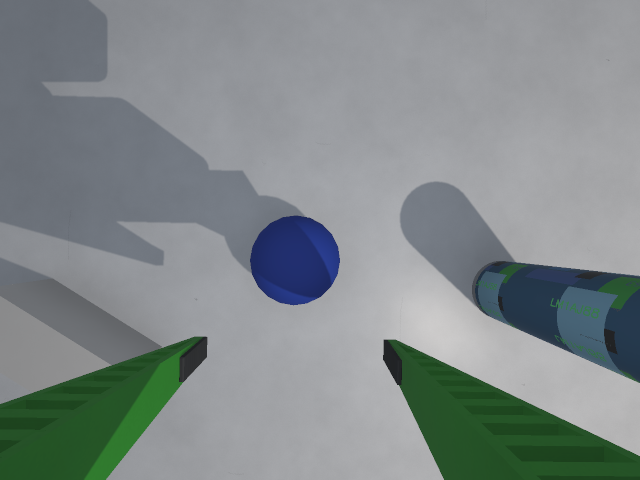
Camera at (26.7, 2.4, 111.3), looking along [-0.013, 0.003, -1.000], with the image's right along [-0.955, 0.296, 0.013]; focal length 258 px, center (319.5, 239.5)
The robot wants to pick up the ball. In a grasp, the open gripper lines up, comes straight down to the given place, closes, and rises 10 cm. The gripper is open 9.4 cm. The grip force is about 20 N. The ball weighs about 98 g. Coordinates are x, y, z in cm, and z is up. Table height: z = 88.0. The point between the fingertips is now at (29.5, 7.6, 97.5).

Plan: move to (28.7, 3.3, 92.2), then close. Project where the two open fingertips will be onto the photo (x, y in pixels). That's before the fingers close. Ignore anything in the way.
(230, 259) and (357, 262)

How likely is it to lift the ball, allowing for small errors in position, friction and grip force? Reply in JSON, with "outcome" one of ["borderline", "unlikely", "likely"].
{"outcome": "likely"}

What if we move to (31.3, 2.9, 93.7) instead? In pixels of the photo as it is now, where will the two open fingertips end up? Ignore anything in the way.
(184, 266) and (322, 268)
